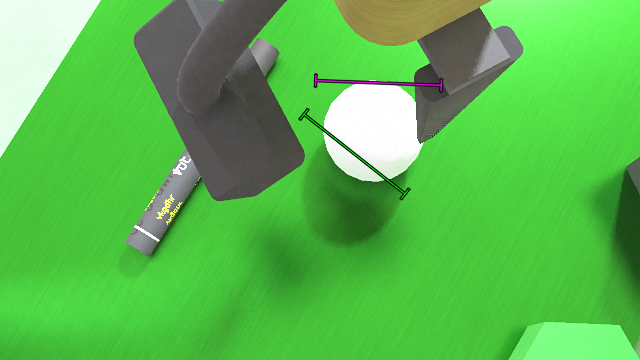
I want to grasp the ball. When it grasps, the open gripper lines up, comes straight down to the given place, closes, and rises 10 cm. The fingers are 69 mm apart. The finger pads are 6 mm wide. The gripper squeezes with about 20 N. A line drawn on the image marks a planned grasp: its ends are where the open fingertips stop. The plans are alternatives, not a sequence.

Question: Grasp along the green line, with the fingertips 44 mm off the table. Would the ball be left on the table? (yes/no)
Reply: yes

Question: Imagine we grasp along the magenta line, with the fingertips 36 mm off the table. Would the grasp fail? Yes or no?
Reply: Yes
